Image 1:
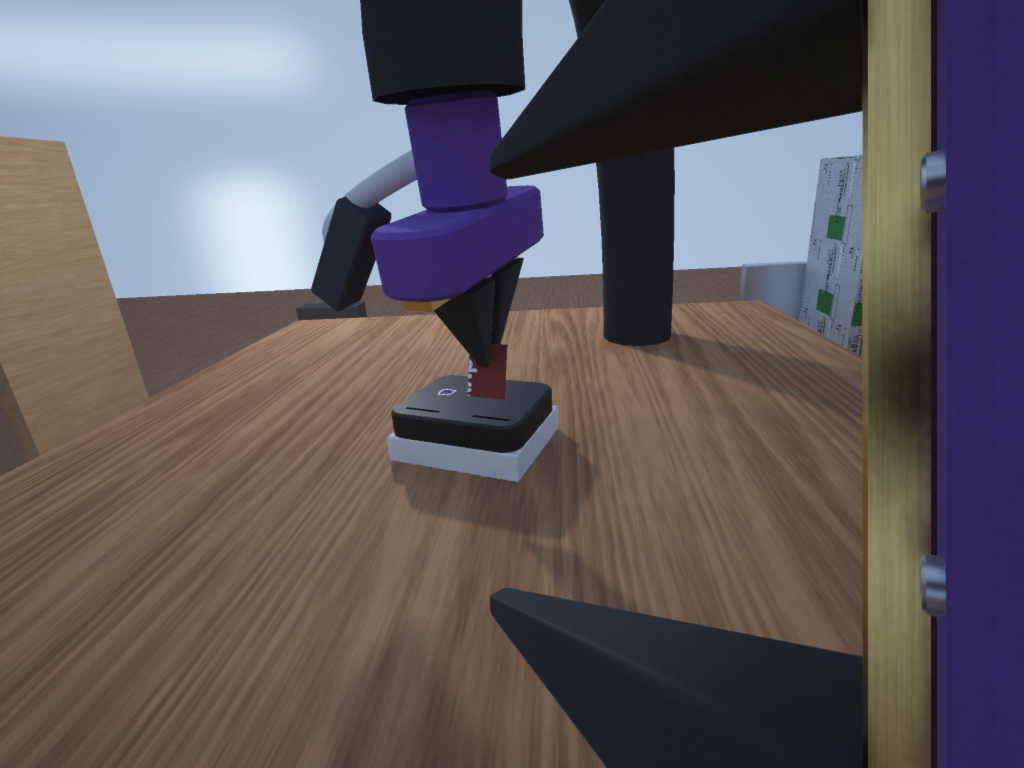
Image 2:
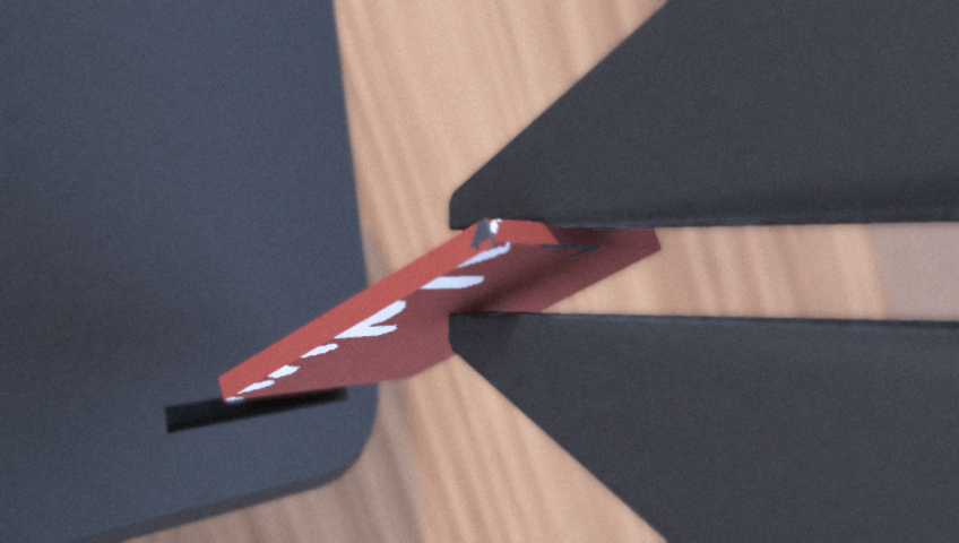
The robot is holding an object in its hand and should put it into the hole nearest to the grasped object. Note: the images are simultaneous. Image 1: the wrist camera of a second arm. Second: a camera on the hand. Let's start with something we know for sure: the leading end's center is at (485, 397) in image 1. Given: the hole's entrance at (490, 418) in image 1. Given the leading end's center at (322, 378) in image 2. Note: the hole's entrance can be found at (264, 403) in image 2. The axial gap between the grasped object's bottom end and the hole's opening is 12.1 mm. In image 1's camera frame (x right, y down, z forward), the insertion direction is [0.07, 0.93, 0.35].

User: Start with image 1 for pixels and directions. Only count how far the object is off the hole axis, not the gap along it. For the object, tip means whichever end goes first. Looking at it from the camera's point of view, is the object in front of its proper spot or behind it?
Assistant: behind
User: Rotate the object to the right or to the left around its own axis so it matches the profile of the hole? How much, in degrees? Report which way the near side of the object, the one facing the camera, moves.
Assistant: right, 2 degrees
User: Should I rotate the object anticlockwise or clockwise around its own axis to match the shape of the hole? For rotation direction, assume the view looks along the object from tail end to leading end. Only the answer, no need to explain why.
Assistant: anticlockwise
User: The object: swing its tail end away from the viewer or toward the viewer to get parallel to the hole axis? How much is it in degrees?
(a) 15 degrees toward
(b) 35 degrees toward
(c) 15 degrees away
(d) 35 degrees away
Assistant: a
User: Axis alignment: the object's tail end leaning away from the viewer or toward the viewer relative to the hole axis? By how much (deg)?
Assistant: away, 15 degrees
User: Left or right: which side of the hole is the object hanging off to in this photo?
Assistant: left
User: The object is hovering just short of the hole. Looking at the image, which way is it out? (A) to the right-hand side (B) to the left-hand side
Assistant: B
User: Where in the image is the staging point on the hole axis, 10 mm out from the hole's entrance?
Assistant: (489, 402)
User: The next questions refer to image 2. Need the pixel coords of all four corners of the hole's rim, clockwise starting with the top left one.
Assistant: (164, 406), (345, 377), (348, 400), (167, 434)
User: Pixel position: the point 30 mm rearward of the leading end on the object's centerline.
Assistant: (564, 245)
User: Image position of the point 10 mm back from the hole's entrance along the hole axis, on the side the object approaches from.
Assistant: (333, 397)
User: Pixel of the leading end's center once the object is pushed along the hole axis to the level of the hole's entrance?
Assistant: (237, 386)
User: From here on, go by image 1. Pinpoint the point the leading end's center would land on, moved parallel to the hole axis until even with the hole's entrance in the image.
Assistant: (487, 416)
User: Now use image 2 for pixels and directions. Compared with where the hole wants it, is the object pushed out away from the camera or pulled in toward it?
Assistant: Pulled in
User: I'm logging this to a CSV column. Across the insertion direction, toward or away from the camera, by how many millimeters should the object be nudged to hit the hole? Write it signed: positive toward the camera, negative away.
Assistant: -3.3
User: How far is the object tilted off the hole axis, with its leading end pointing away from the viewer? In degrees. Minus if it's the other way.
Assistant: 1
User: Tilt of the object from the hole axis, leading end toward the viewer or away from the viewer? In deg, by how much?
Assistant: away, 1 degree
